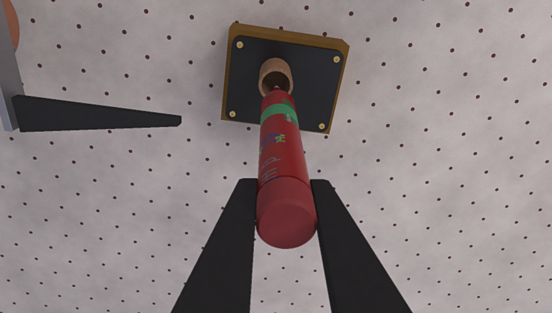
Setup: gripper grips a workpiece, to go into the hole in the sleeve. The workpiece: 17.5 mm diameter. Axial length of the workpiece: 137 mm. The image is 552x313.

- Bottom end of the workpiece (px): (276, 87)
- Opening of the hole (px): (275, 85)
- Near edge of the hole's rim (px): (274, 71)
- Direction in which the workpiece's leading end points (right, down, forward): [-0.01, -0.45, 0.90]
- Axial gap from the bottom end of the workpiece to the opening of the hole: 11 mm
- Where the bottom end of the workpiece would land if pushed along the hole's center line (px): (276, 82)
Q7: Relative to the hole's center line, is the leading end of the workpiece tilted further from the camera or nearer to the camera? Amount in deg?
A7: 0 degrees
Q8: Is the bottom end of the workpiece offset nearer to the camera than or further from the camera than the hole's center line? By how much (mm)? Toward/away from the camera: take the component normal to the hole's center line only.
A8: Nearer, 2 mm
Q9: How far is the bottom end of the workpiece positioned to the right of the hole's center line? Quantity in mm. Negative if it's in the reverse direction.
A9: 0
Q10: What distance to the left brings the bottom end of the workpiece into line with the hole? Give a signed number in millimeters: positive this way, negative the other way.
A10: 0
